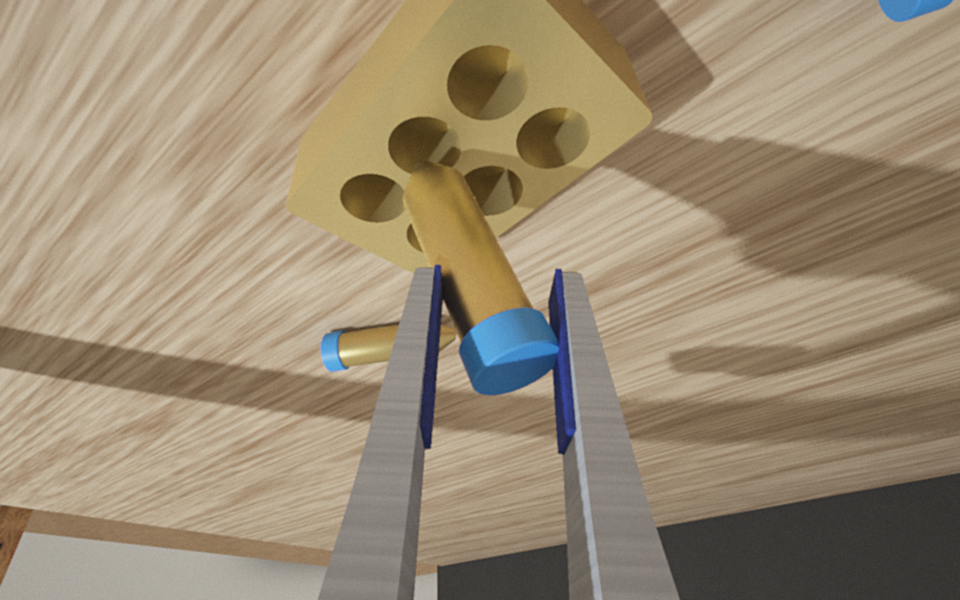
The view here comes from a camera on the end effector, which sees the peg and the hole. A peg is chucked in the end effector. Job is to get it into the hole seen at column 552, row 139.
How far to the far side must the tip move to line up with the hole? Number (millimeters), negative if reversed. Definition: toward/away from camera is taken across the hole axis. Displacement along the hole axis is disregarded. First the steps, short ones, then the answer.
Tip at [423, 168], hole at [552, 139]
Gap along the axis ≈ 1.1 mm
Pushed straight in, it lands at [423, 166]
Its miss has a component of 11.5 px to the far side
Scale that way ≈ 2.72 px/mm
Offset = 11.5 / 2.72 = 4.2 mm
So: -4.2
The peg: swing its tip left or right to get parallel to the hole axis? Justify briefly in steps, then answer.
Tip at [423, 168]
50 mm back along its center line: [482, 295]
If it were straight, that would be at [421, 304]
The difference has a component of 61.0 px right
At about 4.05 px/mm, that's 61.0 / 4.05 = 15.1 mm
Its tail end leans asin(15.1 / 50) = 18° that way, so its tip points left
So: right
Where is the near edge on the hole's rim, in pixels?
[553, 107]
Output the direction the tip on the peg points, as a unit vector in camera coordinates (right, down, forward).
[-0.34, -0.77, 0.55]
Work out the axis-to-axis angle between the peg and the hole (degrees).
18 degrees
